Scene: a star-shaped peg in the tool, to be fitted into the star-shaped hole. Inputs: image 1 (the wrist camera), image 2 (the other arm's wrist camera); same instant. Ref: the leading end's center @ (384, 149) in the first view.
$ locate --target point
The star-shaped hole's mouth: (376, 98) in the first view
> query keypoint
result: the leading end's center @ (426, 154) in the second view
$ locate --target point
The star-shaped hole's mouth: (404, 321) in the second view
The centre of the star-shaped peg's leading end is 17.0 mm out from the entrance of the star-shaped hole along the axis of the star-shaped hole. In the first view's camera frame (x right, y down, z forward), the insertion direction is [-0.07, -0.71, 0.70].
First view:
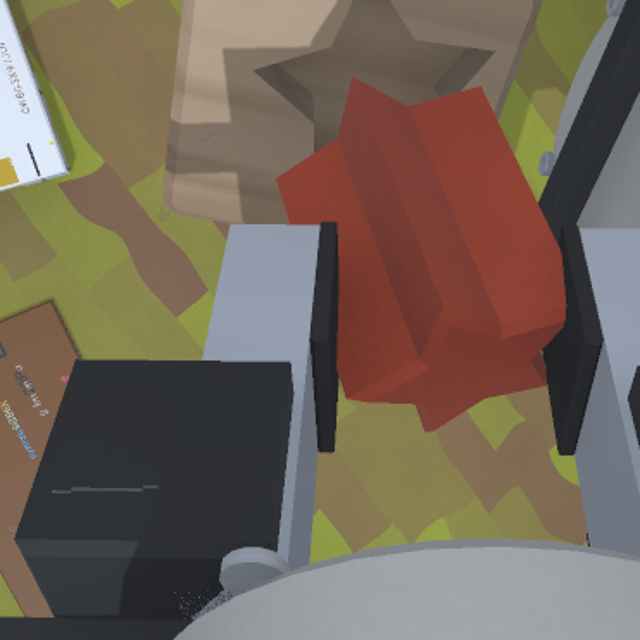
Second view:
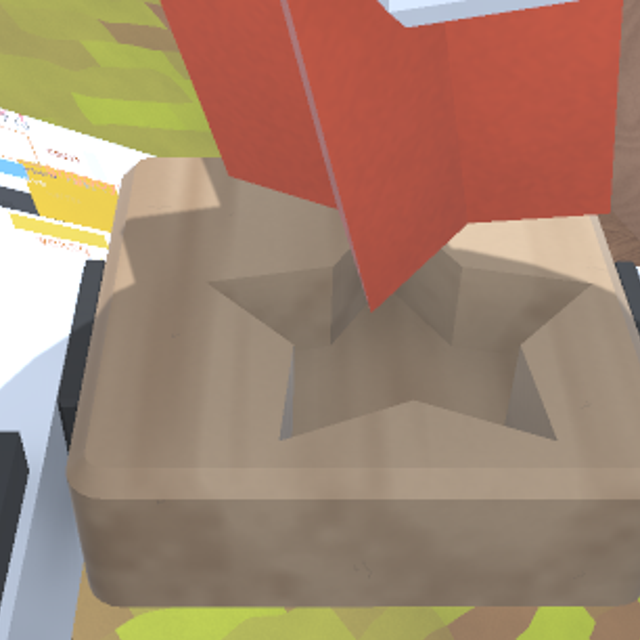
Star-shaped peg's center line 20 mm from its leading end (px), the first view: (426, 256)
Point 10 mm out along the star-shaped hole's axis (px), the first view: (380, 129)
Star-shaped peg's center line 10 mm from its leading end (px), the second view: (411, 59)
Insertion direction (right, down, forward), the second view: [-0.01, 0.68, 0.73]
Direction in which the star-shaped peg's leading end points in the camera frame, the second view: [0.21, 0.42, 0.89]
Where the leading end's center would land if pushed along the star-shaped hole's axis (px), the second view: (409, 321)
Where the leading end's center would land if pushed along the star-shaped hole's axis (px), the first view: (377, 95)
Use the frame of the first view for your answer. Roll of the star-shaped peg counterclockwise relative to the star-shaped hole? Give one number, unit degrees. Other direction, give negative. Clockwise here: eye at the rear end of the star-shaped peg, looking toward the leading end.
17
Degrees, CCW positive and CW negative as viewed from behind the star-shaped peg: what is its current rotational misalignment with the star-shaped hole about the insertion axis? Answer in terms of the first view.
17°
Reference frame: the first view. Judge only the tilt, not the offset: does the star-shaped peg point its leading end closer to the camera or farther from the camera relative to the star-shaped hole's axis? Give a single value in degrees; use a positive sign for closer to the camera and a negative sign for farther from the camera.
19
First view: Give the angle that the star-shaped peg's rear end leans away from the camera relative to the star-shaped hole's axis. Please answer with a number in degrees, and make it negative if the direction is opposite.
19
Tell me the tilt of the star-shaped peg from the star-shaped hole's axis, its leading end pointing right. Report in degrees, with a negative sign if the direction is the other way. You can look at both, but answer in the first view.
-11
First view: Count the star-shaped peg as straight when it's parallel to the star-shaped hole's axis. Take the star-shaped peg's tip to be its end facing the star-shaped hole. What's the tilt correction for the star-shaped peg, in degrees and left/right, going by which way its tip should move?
11° right
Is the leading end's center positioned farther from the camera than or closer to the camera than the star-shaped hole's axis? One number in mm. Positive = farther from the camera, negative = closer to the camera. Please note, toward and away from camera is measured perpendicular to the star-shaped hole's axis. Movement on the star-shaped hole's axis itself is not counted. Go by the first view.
-0.4
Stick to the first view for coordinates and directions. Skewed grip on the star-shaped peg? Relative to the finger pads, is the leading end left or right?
Left
